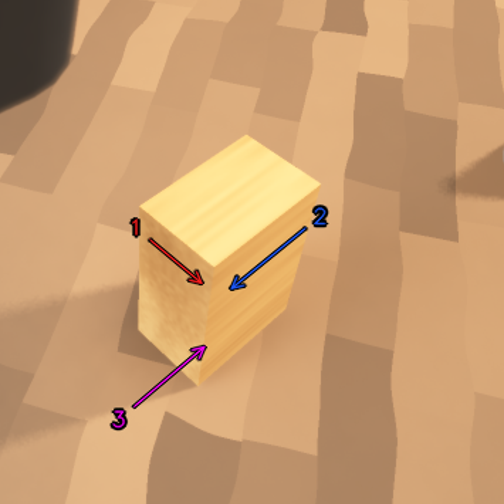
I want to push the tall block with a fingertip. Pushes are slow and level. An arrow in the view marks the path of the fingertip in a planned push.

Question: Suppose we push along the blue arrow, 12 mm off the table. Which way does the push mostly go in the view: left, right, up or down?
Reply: left

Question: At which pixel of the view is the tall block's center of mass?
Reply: [221, 263]

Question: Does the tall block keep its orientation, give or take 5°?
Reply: Yes
